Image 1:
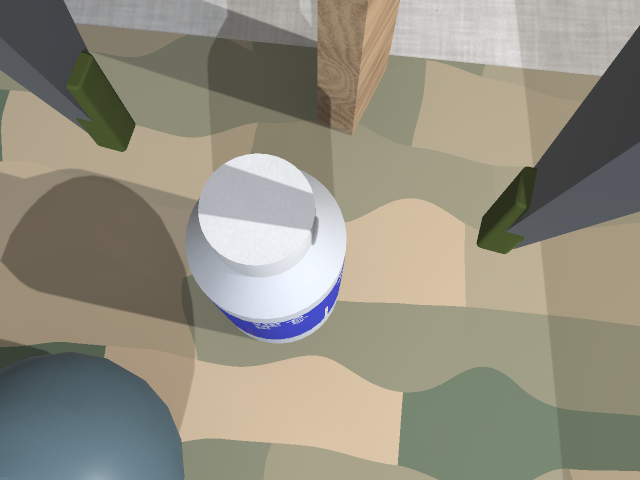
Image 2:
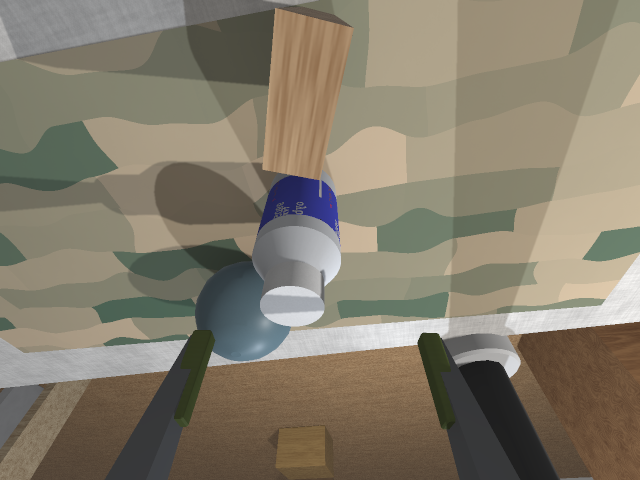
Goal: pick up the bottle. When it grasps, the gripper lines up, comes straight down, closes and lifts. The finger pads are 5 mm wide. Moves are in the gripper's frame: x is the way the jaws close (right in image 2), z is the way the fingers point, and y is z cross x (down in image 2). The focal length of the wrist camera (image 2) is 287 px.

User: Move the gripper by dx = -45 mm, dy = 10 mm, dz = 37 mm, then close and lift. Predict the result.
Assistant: A finger hits the bottle on the way in.

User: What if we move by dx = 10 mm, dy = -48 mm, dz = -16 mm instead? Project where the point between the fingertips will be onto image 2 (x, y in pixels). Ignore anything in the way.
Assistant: (358, 282)

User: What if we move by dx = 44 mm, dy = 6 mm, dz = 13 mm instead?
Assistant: (418, 318)
